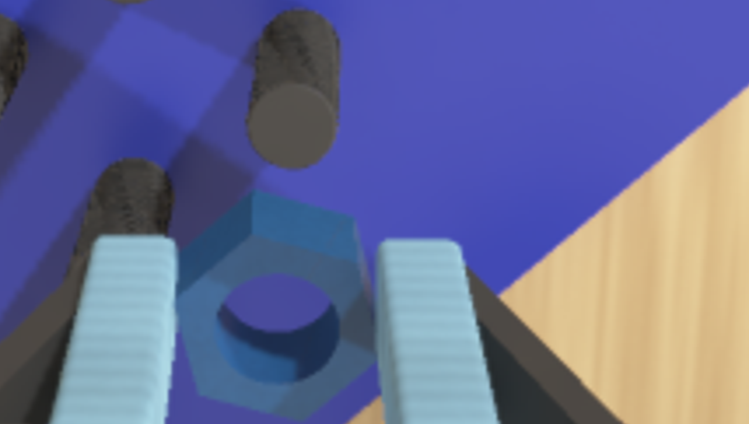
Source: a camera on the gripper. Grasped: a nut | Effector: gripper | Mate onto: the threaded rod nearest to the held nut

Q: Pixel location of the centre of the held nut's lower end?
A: (277, 278)
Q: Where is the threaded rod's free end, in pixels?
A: (291, 127)
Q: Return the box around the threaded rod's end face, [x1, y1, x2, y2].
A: [246, 84, 336, 170]
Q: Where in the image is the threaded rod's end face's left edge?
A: (246, 123)
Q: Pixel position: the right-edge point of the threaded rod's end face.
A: (336, 132)
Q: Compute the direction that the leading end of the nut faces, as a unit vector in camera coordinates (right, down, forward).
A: [0.00, -0.30, 0.95]
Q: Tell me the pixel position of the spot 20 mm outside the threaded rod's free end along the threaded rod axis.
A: (282, 223)
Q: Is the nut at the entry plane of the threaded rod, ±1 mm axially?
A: no
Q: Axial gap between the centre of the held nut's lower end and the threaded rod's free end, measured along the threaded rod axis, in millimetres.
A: 28 mm
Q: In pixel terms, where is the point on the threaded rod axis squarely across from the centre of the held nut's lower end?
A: (277, 269)
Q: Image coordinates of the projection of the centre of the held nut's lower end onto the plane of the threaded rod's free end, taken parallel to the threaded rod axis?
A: (291, 135)
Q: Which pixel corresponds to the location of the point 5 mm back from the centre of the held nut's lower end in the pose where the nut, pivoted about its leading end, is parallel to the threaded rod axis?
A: (274, 310)
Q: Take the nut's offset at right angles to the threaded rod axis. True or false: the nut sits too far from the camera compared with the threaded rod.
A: True
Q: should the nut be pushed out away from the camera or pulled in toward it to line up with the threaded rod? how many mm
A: pulled in toward the camera, 1 mm
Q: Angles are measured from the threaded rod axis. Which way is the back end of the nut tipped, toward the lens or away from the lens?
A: Away from the lens
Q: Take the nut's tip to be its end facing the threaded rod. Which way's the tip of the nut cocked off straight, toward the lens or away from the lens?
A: Toward
